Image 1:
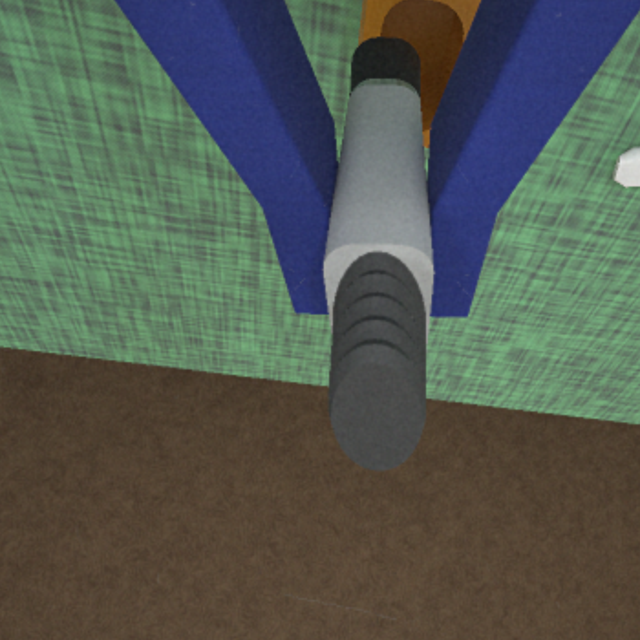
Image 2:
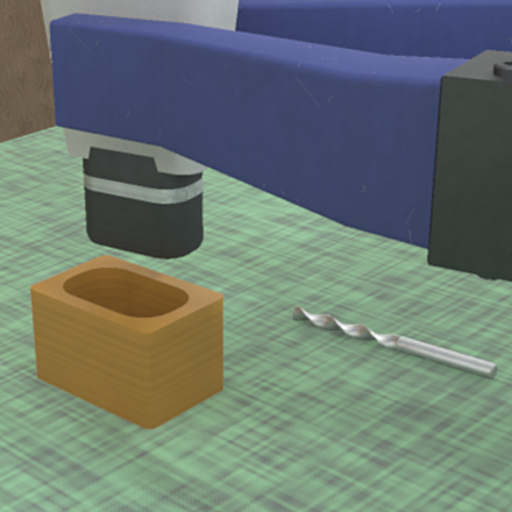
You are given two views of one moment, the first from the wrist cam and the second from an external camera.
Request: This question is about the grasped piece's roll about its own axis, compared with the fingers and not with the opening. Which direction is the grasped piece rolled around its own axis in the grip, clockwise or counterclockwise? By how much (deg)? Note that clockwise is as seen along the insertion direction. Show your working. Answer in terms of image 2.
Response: Across its tip, its midline runs from [98, 230] to [192, 252]
Square in the fingers, that would run from [98, 230] to [192, 252]
So it's rolled about 0°
So: 0°
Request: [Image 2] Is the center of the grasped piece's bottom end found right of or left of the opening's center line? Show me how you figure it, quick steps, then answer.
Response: Tip at [144, 241], opening at [124, 291]
Gap along the axis ≈ 10.2 mm
Pushed straight in, it lands at [145, 282]
Its miss has a component of 21.2 px right
Scale that way ≈ 4.38 px/mm
Offset = 21.2 / 4.38 = 4.8 mm
So: Right
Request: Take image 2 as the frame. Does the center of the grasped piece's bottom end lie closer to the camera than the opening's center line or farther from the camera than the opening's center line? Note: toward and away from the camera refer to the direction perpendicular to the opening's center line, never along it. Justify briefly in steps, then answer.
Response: Image 2: tip at [144, 241], opening at [124, 291]
Image 1: tip at [386, 97], opening at [415, 71]
Let g be the gap along the axis, d the offset away from image 2's camera, and s the offset to the right in image 2
s ≈ 4.8 mm
In image 2 it looks 11.2 mm out along the axis: 0.91 g + 0.41 d = 11.2
In image 1 it looks -6.6 mm across the axis (right is positive): -0.83 d - 0.56 s = -6.6
Solving: g = 10.2 mm, d = 4.7 mm
So: Farther
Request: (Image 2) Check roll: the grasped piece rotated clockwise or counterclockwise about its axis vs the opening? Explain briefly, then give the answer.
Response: Across its tip, its midline runs from [98, 230] to [192, 252]
Matched to the opening, that would run from [103, 228] to [187, 254]
So it's rolled about 9° counterclockwise
So: Counterclockwise
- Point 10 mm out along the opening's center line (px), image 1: [415, 102]
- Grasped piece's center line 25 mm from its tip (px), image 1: [384, 181]
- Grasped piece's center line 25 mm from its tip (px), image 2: [140, 134]
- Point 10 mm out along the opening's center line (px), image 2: [123, 250]
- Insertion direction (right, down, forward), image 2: [0.06, 0.91, 0.41]
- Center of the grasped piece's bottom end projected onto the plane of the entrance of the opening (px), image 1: [387, 65]
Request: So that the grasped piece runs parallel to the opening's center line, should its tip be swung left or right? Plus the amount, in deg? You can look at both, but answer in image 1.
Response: 0°
